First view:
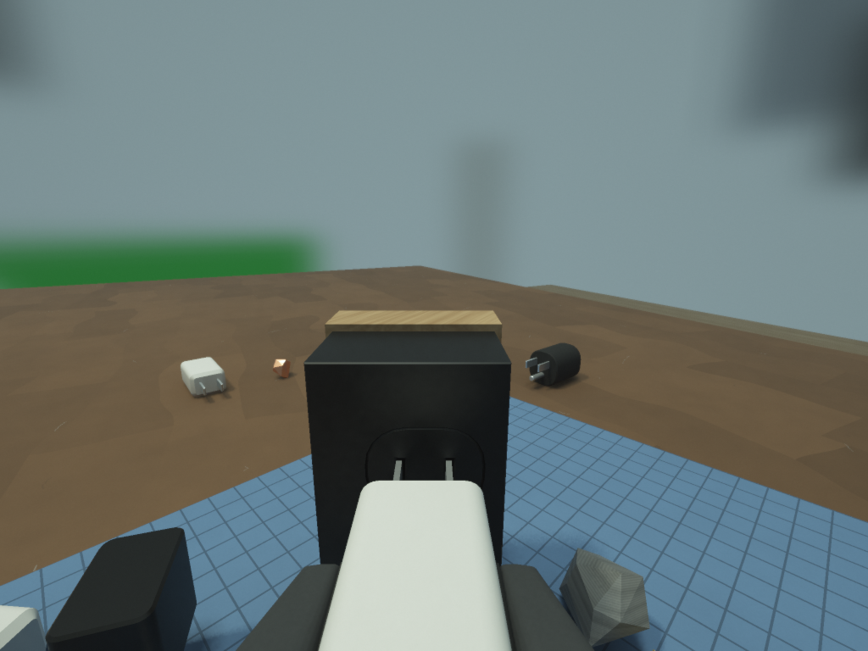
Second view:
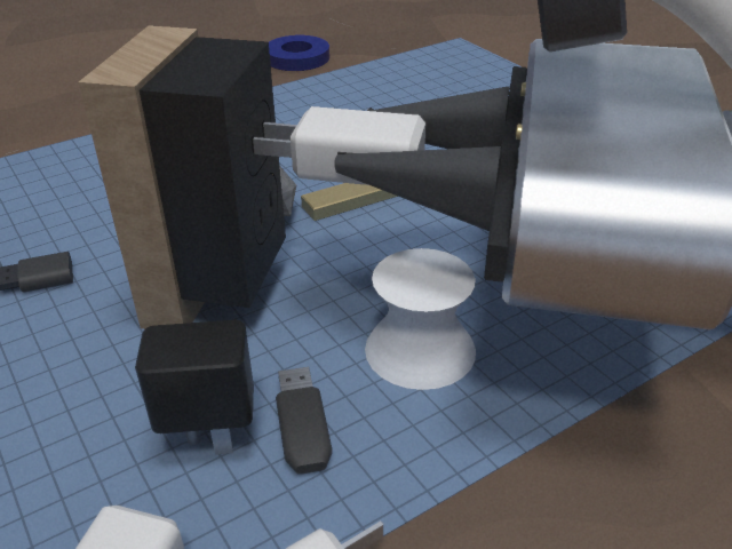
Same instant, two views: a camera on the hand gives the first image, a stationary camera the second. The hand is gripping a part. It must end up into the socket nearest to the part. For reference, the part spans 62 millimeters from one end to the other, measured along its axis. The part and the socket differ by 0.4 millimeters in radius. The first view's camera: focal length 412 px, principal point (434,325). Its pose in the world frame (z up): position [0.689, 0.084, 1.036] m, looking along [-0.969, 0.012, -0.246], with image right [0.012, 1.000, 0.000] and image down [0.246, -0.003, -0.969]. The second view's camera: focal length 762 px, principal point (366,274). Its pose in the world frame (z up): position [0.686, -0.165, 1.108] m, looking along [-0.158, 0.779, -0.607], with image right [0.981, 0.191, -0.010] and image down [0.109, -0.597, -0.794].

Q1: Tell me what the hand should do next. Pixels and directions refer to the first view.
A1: It's lined up and straight, so push it straight in.

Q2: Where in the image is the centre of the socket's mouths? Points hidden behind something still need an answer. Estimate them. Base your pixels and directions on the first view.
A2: (425,471)

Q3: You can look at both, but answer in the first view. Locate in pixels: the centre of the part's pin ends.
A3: (423,470)

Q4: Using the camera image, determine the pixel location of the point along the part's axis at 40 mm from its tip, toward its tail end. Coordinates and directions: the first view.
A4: (418,613)

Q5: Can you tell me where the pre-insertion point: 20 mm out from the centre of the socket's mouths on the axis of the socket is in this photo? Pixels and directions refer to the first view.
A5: (423,526)

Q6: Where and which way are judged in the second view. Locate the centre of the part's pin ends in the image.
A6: (258,137)

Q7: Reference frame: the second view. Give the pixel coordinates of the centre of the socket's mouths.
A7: (258,138)

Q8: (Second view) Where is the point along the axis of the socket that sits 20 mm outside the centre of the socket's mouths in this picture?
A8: (309,142)

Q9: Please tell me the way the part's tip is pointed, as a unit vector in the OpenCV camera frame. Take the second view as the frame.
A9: [-0.98, -0.11, 0.17]

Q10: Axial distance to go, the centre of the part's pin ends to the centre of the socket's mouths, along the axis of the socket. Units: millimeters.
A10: 0.2 mm

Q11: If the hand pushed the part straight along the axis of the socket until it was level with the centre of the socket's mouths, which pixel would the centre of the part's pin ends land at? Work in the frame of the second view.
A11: (258,137)

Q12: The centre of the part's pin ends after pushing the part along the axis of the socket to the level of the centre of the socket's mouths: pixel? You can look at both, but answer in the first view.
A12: (423,470)
